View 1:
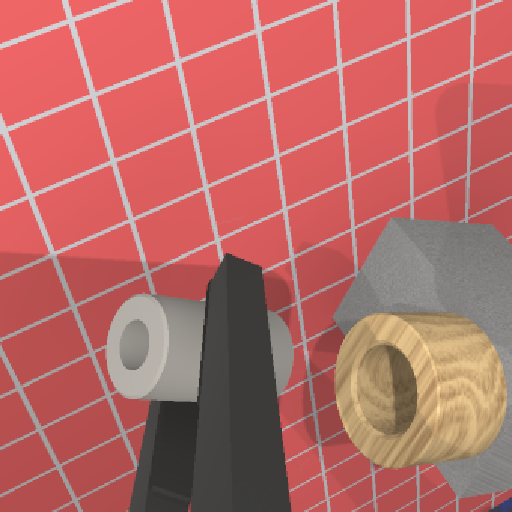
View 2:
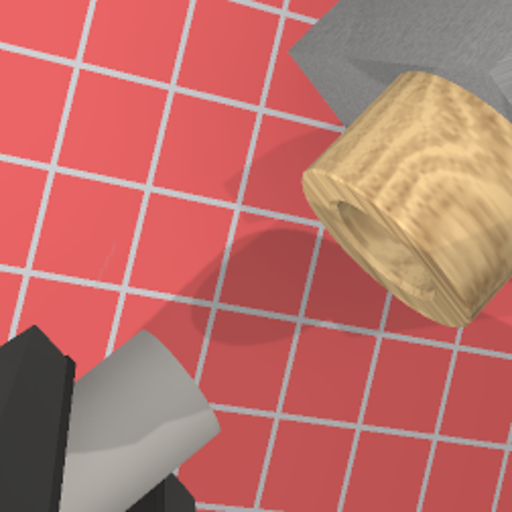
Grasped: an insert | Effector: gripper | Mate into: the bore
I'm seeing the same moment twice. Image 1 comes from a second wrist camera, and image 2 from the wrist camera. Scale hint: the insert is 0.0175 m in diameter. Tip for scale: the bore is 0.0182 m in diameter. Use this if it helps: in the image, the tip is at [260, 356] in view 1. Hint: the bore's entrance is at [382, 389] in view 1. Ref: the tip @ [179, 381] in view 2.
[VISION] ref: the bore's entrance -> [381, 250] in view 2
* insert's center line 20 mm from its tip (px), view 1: [181, 349]
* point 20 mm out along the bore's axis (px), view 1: [311, 394]
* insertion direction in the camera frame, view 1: [0.81, 0.15, 0.57]
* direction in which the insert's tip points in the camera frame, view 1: [0.73, 0.27, 0.63]
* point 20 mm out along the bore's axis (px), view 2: [287, 350]
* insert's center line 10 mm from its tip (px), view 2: [123, 426]
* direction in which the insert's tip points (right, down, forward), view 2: [0.78, -0.55, 0.30]
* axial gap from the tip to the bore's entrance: 33.7 mm
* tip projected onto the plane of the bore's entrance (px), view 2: [340, 213]
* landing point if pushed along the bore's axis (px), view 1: [385, 351]
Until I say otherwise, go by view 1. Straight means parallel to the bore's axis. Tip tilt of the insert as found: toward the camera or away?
As found, the tip is tilted 7° away from the camera.
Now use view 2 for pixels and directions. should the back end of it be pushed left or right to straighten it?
right
